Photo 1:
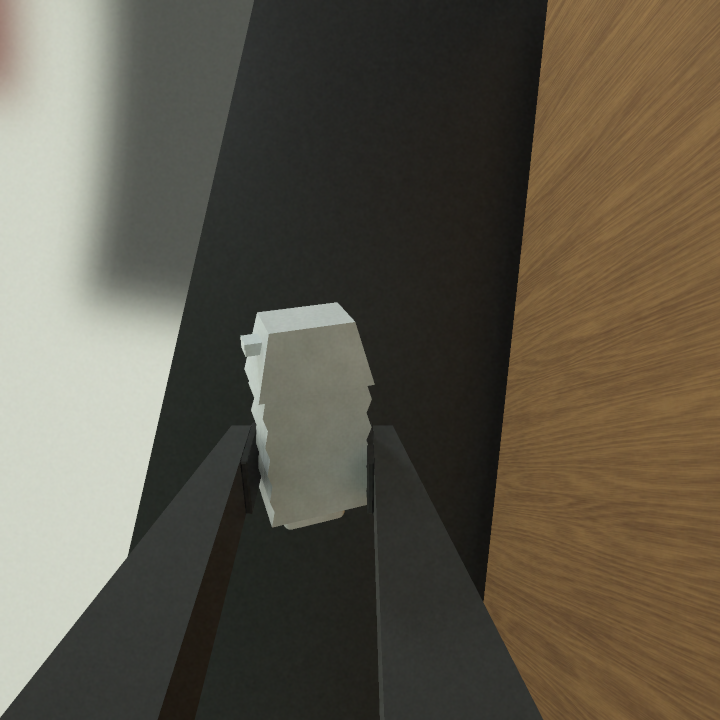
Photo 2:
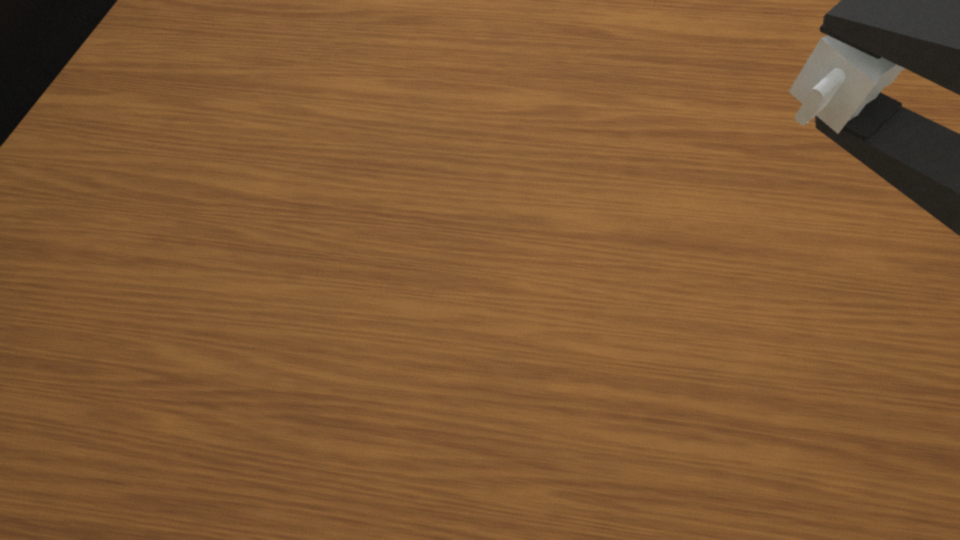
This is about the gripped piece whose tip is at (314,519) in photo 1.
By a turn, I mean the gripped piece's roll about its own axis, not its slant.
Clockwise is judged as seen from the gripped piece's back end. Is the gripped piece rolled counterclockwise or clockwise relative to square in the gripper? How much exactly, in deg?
Counterclockwise, 19.8 degrees

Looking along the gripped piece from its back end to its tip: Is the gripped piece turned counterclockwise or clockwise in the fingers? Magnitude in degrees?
Counterclockwise, 19.8 degrees

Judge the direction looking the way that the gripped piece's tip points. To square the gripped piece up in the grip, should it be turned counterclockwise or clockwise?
Clockwise

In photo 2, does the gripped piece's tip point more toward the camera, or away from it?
Toward
